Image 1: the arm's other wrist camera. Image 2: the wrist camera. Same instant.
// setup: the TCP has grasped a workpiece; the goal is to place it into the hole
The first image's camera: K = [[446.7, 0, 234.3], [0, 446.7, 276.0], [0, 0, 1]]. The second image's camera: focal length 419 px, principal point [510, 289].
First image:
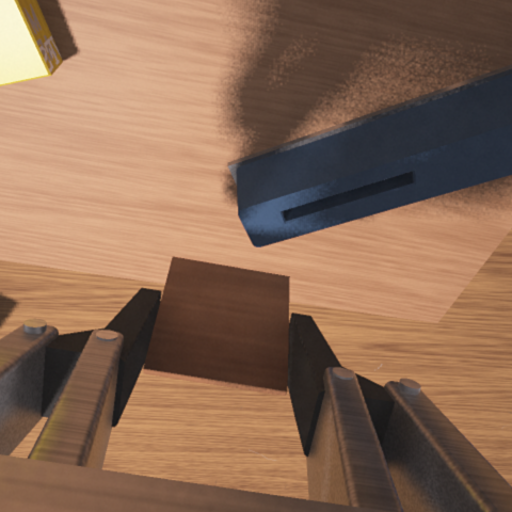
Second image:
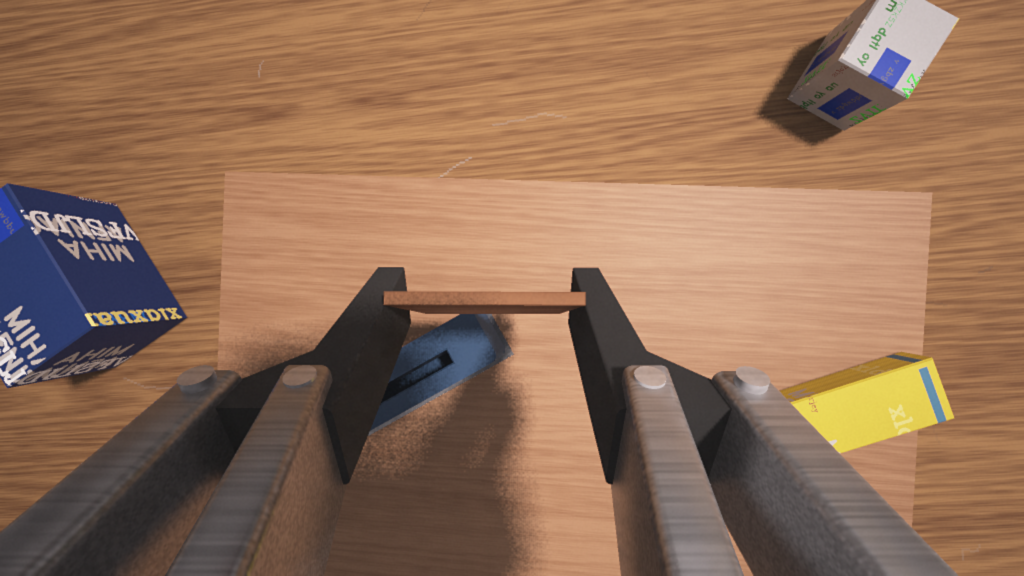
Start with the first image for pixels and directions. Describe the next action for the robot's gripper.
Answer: Tilt the workpiece's back end 7 degrees right, pivoting on its leading end. Roll it 29 degrees counterclockwise, as seen from its back end. Shift the workpiece 41.8 mm right and 12.6 mm to the near side. Then guide it straight in.
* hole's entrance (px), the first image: [346, 198]
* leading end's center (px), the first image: [231, 268]
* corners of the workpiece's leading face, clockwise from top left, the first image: [172, 255], [289, 275], [288, 280], [172, 261]
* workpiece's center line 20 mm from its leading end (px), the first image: [224, 315]
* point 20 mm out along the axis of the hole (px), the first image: [359, 240]
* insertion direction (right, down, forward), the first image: [-0.03, -0.74, 0.67]
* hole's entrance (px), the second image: [394, 387]
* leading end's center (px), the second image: [492, 309]
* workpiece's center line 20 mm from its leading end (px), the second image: [489, 305]
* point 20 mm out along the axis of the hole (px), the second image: [368, 398]
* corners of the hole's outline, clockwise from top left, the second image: [338, 410], [445, 349], [452, 362], [344, 423]
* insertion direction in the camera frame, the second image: [0.11, 0.07, 0.99]
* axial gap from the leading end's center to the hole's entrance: 11.4 mm
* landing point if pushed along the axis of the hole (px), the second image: [497, 310]
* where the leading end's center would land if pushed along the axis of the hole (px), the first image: [230, 245]

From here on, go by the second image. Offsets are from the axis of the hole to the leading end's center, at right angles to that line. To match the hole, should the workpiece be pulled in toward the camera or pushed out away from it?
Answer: Pushed out
